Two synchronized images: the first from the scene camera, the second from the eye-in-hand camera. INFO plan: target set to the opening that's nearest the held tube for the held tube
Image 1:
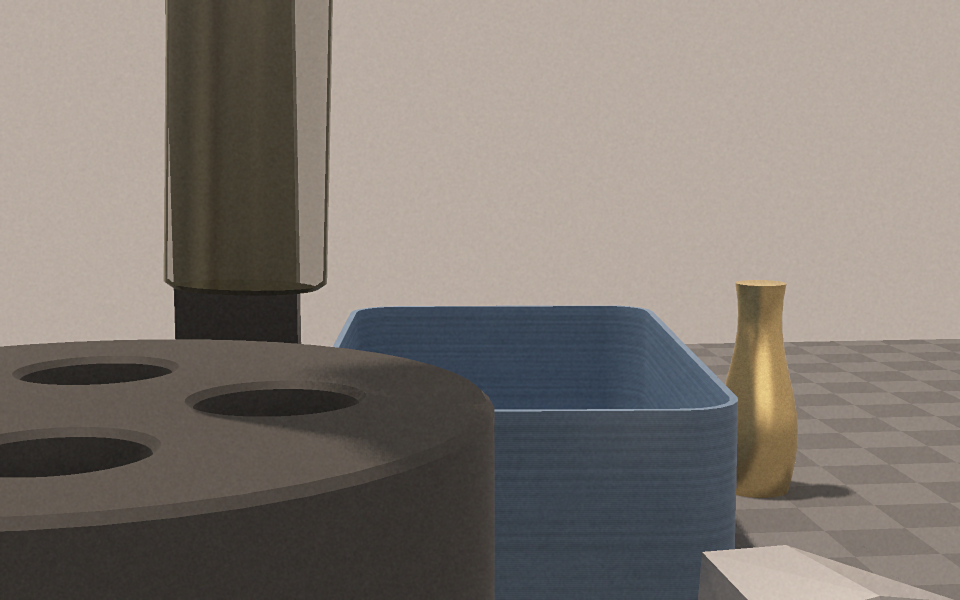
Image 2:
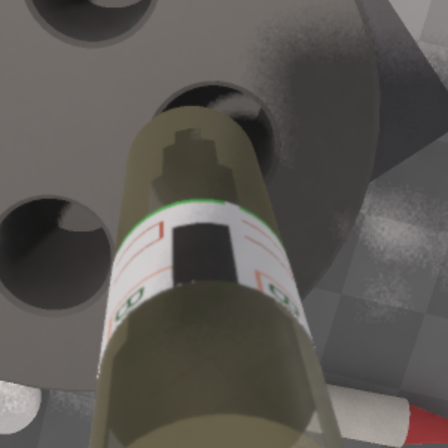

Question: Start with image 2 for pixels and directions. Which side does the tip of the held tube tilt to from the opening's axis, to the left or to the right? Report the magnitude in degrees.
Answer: Left, 2°
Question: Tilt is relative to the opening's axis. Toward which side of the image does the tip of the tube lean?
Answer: Left
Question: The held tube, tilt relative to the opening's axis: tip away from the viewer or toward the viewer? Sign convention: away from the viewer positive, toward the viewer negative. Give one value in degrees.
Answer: 0
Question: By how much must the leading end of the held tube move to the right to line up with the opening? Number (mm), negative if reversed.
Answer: 4.9
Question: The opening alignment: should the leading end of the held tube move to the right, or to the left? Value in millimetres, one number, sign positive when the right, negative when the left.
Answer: 4.9
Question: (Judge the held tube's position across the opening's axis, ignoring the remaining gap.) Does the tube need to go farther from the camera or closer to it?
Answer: Farther from the camera, by 0.8 mm.
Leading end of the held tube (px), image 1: (246, 287)
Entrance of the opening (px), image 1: (276, 397)
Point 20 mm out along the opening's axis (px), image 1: (274, 288)
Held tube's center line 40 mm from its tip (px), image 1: (249, 61)
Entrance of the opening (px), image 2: (213, 147)
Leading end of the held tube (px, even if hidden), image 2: (191, 168)
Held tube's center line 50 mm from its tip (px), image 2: (198, 251)
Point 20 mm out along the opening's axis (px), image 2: (213, 172)
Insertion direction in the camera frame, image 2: [0.02, -0.28, 0.96]
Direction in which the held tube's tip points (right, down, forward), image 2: [-0.02, -0.28, 0.96]
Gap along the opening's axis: 20.3 mm
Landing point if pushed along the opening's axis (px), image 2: (192, 143)
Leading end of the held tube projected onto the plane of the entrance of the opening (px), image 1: (248, 398)
